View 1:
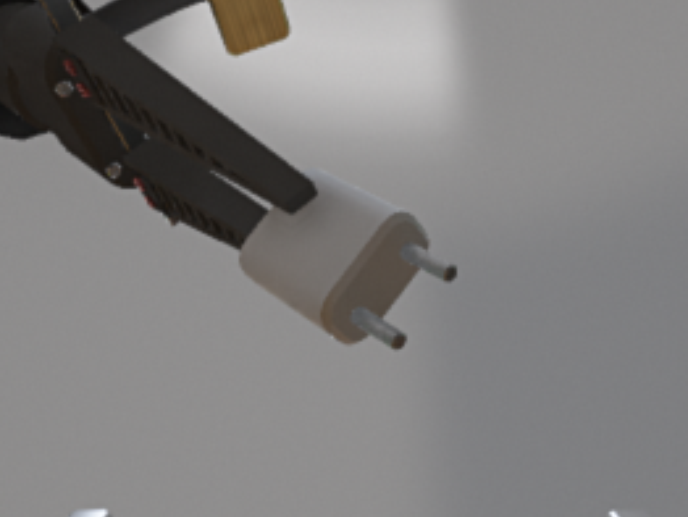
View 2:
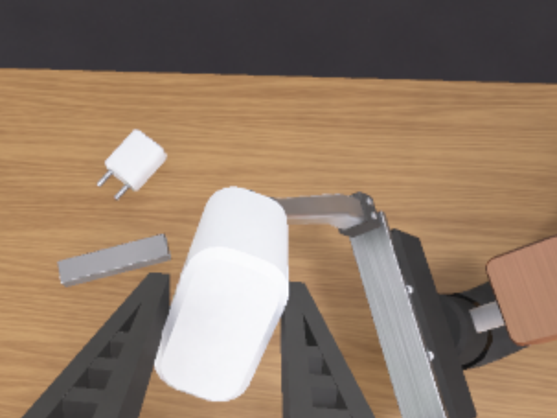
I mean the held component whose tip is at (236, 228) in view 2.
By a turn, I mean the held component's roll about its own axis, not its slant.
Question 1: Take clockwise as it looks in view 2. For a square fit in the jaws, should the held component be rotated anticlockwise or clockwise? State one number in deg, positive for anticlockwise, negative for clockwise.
17
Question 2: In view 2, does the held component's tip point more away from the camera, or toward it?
away
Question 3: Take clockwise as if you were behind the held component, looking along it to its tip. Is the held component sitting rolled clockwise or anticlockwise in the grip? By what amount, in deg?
17° clockwise
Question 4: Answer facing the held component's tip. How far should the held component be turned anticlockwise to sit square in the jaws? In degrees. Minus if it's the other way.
-17
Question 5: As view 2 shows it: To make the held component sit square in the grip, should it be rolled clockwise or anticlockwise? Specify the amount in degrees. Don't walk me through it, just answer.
17° anticlockwise
